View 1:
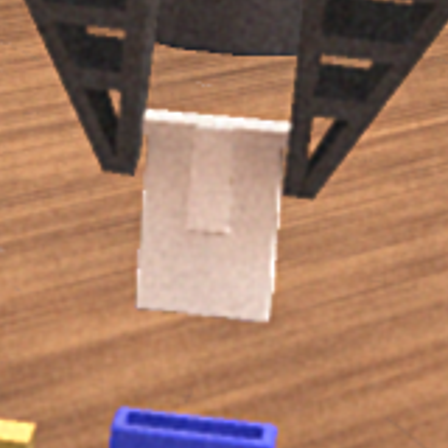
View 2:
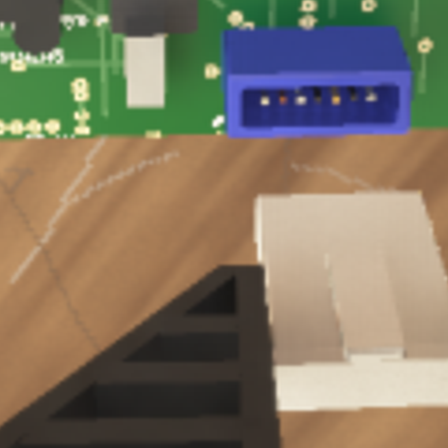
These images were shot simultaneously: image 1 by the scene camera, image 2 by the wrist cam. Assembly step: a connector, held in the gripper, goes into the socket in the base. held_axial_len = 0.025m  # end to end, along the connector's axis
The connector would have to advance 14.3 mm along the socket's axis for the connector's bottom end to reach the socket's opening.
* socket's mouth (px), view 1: (194, 425)
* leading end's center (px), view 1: (202, 311)
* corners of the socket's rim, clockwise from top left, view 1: (128, 410), (265, 427), (261, 440), (123, 424)
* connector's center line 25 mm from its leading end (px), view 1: (217, 123)
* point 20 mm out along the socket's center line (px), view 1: (205, 277)
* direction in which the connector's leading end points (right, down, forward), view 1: [-0.04, 0.96, 0.27]
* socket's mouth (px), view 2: (320, 106)
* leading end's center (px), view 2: (337, 210)
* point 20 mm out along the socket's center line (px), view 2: (342, 213)
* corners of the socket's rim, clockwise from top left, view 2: (240, 88), (400, 84), (397, 124), (240, 128)
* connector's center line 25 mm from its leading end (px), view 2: (373, 382)
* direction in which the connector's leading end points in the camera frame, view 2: [-0.07, -0.42, 0.90]
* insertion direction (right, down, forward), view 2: [-0.07, -0.42, 0.90]
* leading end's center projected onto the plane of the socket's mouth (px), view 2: (322, 134)
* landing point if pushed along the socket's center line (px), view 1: (194, 415)
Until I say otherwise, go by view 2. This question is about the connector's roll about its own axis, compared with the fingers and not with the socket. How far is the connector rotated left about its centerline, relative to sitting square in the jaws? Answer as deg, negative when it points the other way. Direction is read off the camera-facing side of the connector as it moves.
0
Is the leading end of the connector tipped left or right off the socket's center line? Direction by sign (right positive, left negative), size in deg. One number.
0
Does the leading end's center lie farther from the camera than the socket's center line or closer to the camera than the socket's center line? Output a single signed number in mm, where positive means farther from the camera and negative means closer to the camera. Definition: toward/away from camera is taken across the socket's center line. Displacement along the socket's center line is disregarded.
3.7
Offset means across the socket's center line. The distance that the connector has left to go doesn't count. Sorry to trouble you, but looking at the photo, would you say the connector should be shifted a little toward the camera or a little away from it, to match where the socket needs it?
toward
